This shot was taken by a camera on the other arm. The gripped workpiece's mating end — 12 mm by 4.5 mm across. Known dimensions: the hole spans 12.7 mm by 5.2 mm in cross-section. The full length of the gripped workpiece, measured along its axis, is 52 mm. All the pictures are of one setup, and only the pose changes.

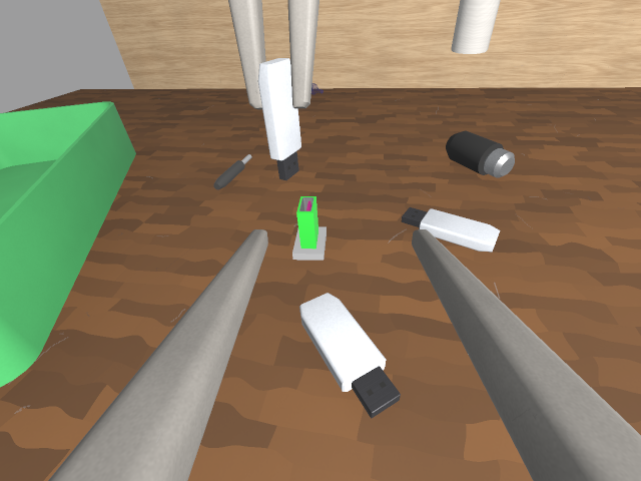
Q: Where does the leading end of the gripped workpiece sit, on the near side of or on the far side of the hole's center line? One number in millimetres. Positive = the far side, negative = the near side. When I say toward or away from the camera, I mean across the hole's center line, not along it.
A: 11.2

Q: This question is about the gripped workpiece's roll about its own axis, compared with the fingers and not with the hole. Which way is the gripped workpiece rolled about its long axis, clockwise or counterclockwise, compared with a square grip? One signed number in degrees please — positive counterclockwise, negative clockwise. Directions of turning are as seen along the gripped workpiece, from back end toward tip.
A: -24

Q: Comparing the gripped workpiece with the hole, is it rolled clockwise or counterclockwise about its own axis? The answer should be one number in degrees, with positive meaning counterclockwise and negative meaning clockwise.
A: -24
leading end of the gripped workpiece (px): [289, 175]

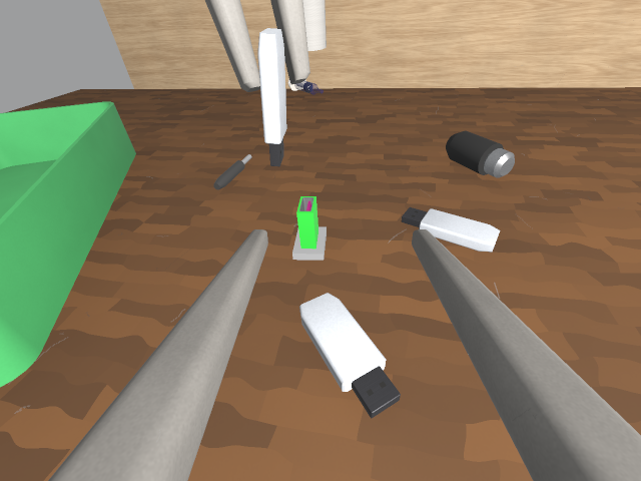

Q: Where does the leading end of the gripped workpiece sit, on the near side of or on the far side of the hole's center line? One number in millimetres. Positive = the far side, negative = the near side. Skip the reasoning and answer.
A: 5.0

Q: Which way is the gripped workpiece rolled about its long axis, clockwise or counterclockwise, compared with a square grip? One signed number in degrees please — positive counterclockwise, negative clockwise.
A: -31

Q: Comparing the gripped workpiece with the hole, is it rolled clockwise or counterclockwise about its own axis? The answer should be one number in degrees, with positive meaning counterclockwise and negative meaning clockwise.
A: 1
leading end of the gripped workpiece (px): [277, 160]

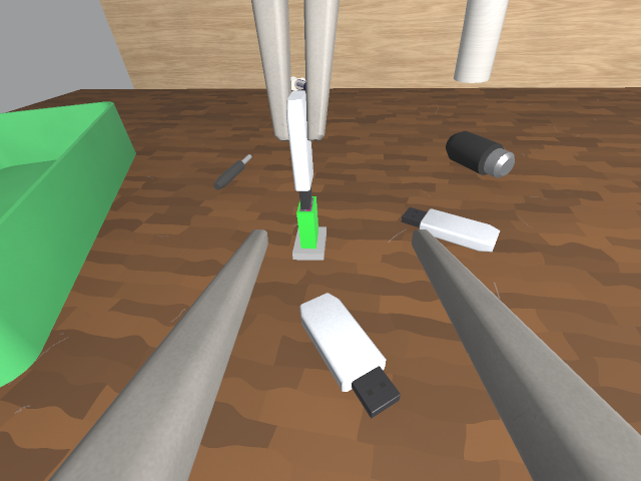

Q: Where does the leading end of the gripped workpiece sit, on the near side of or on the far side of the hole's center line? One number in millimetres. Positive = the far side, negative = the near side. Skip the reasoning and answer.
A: 0.0

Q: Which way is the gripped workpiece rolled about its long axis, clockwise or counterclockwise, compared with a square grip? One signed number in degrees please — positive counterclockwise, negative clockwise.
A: 0

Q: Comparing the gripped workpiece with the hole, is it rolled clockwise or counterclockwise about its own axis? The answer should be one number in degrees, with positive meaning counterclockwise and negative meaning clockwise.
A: 0
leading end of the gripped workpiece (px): [306, 203]

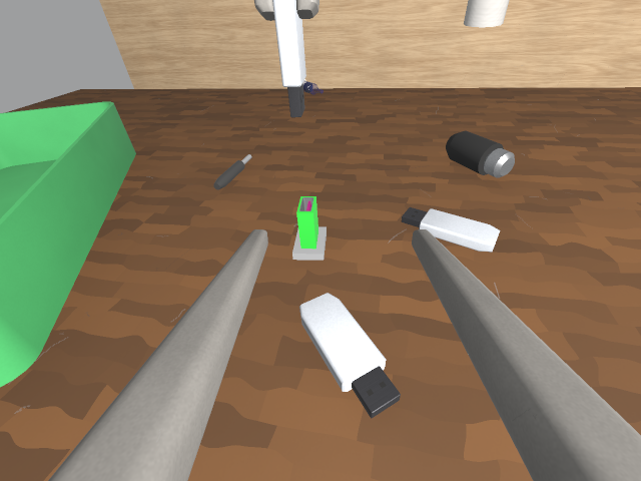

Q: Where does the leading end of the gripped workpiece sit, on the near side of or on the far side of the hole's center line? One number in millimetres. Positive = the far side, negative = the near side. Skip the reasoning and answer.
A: 0.0

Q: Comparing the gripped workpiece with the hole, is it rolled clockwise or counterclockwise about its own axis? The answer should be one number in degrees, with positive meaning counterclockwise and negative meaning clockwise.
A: 0
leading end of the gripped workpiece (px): [298, 113]

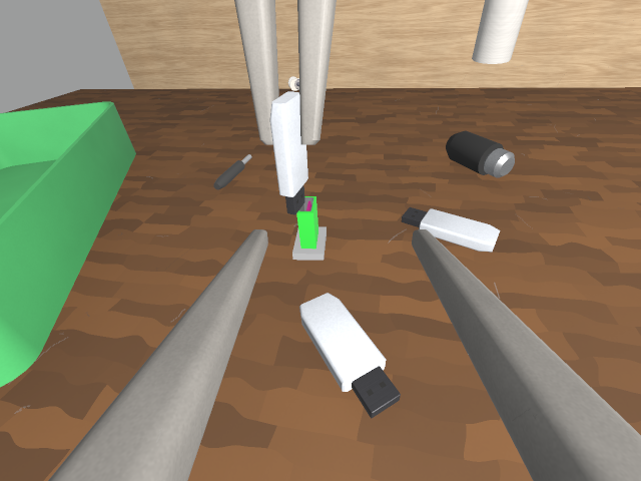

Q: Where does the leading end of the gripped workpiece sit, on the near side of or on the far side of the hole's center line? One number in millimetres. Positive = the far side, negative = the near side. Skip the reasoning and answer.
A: -5.6

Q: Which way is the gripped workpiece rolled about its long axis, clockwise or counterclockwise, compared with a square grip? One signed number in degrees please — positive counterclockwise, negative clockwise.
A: -14

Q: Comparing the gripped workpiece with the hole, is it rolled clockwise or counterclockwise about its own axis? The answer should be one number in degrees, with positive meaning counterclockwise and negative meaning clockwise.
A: -16
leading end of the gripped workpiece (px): [296, 207]

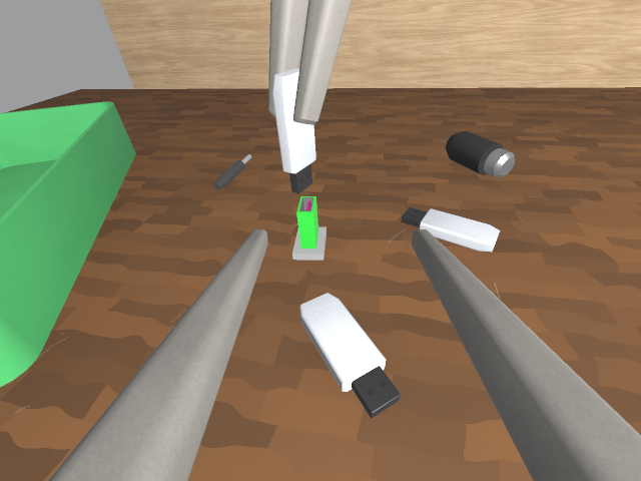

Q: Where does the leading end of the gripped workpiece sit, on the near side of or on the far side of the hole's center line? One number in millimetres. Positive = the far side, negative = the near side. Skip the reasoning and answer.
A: 1.6

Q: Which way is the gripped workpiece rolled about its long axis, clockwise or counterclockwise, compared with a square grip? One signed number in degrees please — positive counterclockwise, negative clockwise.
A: 9

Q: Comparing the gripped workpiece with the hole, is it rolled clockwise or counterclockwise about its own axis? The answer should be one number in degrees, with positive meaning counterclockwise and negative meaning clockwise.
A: -29
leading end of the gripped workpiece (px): [302, 187]

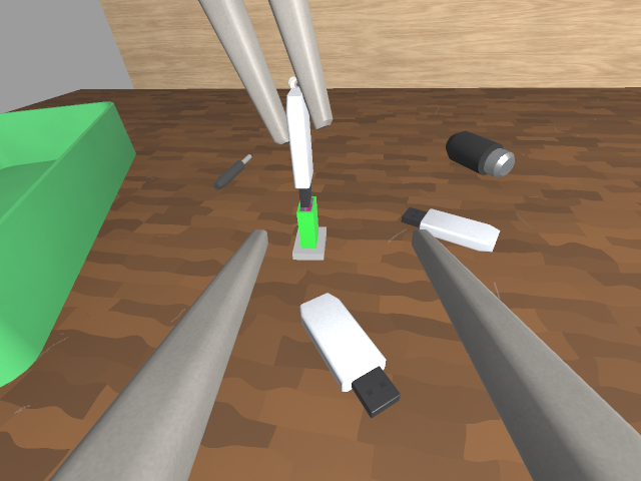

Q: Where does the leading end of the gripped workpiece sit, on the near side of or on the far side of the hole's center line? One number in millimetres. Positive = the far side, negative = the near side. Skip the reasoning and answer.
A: 0.1

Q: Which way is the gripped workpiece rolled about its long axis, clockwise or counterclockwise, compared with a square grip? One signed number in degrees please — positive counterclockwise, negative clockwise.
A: 7

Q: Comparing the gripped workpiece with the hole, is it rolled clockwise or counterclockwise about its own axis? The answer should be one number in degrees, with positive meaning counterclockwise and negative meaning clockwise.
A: 0
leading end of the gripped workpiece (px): [306, 201]
